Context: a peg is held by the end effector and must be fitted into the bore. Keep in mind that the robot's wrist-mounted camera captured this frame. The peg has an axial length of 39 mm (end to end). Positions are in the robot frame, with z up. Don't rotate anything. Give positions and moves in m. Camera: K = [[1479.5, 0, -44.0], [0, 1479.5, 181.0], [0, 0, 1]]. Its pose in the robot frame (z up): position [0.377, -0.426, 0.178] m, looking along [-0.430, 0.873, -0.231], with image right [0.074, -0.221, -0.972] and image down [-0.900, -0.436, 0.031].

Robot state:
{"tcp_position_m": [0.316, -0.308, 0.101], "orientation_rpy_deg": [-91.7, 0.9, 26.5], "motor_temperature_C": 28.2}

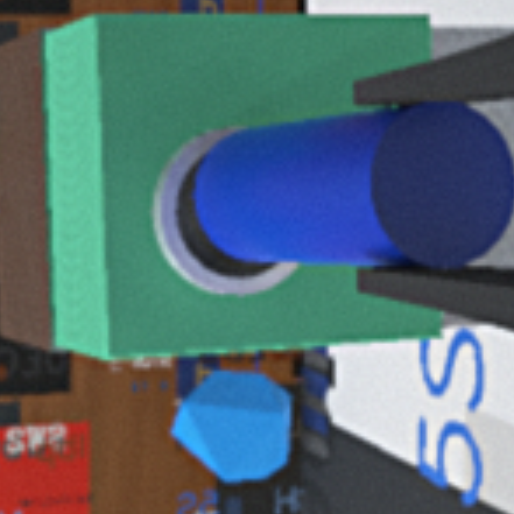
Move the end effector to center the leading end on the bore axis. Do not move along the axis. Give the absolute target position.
[0.314, -0.309, 0.103]

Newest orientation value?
[-91.7, 0.9, 26.5]

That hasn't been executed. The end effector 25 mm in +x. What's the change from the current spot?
[0.025, 0.000, 0.000]
